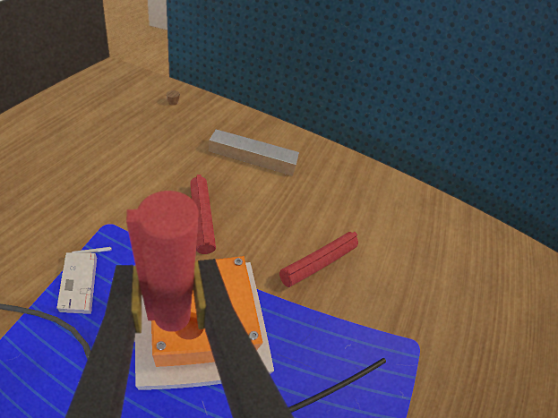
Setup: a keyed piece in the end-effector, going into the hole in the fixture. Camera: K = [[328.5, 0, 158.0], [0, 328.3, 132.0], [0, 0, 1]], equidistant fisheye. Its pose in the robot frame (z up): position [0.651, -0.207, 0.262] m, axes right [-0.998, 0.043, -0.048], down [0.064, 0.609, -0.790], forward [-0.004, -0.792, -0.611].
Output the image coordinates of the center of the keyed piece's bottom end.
(172, 315)
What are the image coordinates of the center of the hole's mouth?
(188, 325)
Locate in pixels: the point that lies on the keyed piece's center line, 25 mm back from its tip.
(171, 296)
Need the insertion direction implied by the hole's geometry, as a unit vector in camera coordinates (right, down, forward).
[0.05, 0.79, 0.61]
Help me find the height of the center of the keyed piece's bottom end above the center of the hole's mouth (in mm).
44.4
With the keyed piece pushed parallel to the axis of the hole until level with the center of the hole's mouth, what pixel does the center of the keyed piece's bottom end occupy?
(173, 339)
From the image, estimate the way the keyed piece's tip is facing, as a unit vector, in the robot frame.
[0.00, 0.00, -1.00]
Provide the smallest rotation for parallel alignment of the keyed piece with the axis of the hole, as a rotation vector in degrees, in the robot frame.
[0, 0, 0]
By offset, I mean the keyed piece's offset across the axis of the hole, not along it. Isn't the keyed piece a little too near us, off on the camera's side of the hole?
Yes
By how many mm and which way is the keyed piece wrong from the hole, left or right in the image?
9.3 mm left
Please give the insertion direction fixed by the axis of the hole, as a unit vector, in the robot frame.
[0.00, 0.00, -1.00]
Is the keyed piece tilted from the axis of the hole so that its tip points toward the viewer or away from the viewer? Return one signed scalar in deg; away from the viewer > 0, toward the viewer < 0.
0
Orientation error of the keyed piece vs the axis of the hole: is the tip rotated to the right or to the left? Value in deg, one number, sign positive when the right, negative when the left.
0
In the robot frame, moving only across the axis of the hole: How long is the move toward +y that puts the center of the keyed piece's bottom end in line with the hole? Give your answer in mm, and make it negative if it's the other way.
-8.6
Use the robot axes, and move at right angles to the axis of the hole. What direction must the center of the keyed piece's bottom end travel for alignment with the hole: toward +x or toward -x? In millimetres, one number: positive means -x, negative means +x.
+10.3
